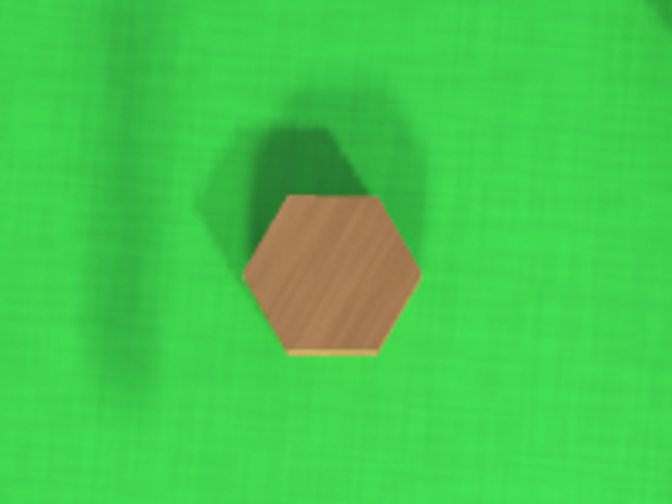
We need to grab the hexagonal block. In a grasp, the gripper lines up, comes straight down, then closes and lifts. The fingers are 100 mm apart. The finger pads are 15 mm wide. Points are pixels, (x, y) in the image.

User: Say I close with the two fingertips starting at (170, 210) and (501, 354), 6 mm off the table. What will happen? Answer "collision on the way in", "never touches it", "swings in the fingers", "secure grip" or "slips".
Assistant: secure grip
